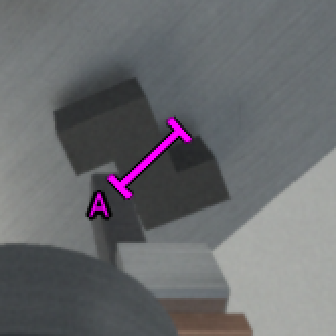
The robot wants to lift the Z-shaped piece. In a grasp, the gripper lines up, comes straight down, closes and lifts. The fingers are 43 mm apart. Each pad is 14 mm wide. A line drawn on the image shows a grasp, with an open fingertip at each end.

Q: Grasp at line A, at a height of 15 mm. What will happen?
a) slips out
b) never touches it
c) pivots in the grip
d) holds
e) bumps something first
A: d
